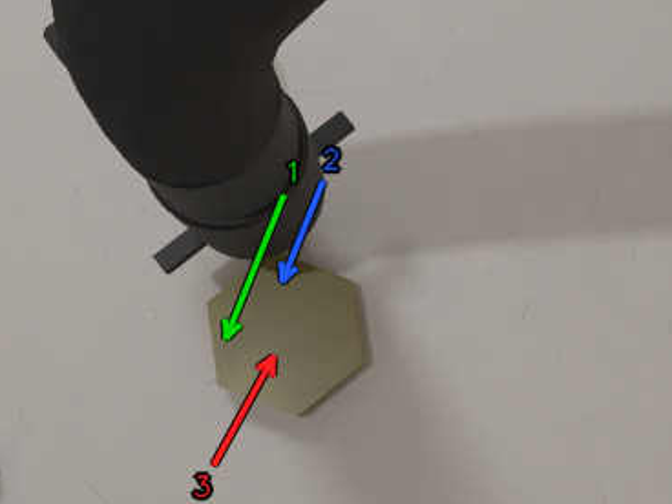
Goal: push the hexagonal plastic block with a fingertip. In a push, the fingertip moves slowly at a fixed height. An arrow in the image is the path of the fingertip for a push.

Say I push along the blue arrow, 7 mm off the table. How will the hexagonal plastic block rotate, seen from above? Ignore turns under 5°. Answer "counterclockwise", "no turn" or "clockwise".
counterclockwise
